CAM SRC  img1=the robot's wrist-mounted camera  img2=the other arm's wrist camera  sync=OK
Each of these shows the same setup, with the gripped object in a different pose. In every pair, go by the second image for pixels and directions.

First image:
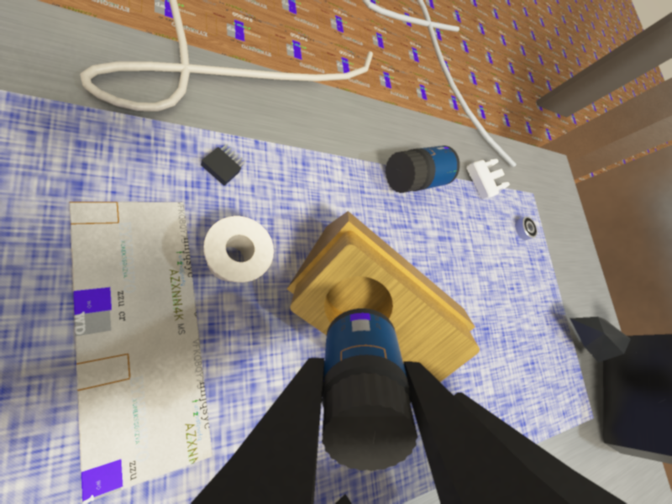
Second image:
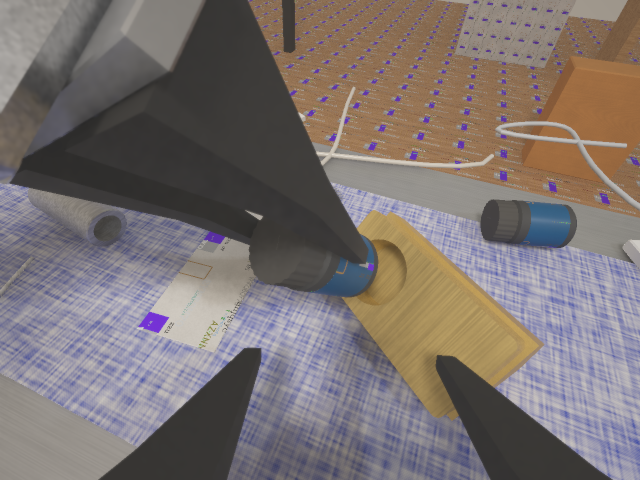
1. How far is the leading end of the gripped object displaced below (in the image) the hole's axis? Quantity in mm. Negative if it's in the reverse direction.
0.0
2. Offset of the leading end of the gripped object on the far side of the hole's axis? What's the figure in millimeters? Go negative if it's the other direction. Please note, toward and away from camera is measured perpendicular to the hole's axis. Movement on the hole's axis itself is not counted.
0.0
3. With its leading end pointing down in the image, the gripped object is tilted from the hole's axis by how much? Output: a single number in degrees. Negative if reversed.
0
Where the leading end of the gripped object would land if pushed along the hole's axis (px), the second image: [375, 271]

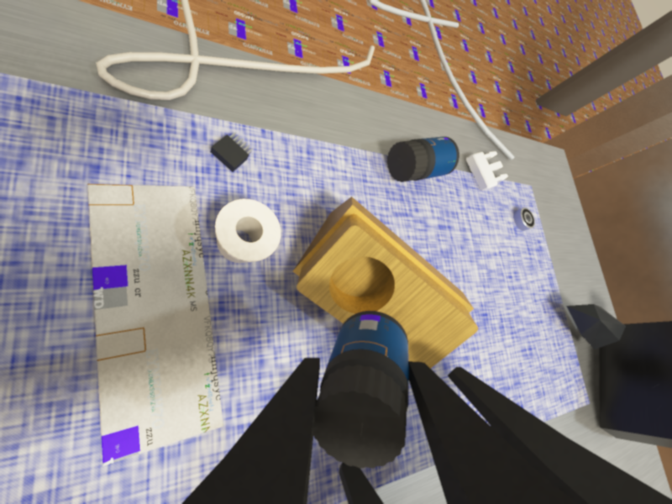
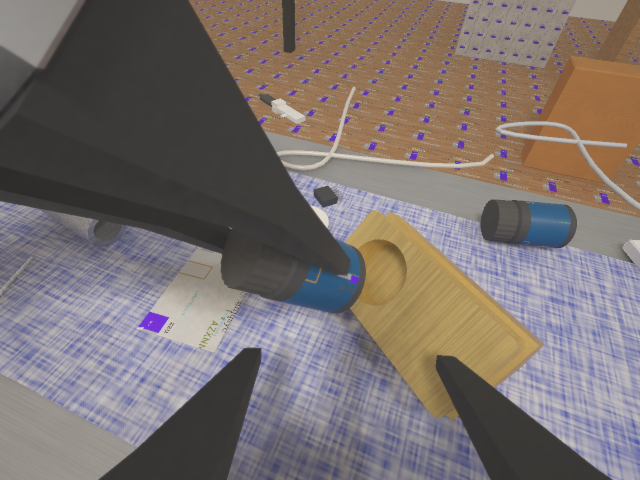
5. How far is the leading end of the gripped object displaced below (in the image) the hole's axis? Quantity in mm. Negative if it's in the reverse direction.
7.0
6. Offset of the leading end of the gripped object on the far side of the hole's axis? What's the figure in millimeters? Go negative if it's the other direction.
-4.3
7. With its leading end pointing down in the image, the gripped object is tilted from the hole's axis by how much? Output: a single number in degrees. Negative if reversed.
4
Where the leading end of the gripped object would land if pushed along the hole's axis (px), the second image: [380, 286]

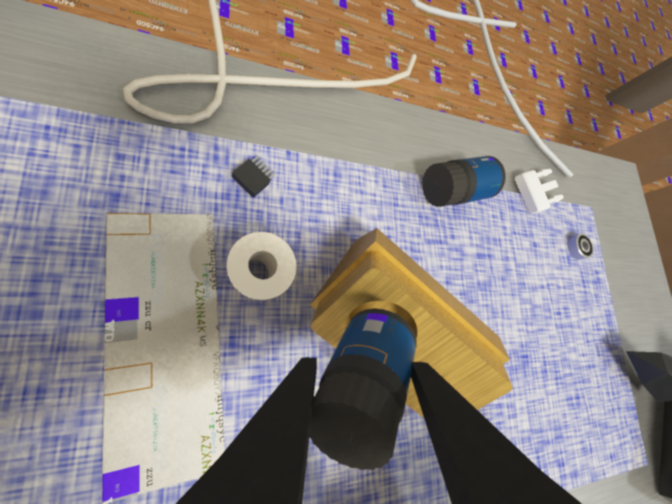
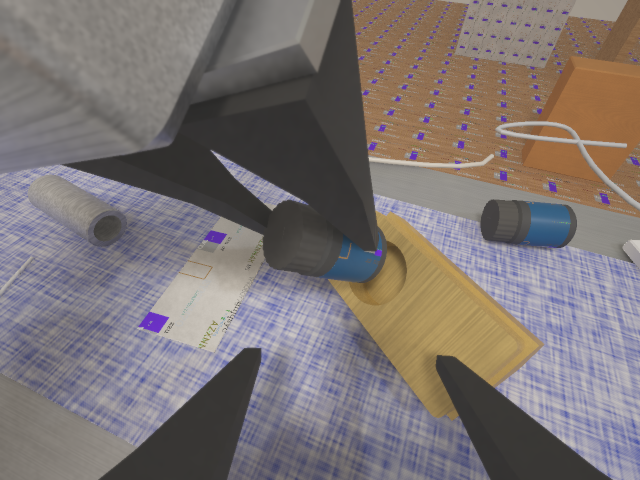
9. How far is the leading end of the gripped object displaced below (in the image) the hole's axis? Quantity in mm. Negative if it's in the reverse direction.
-7.5
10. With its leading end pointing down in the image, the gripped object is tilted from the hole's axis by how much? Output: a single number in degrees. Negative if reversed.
-4
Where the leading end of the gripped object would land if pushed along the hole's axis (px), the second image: [377, 257]
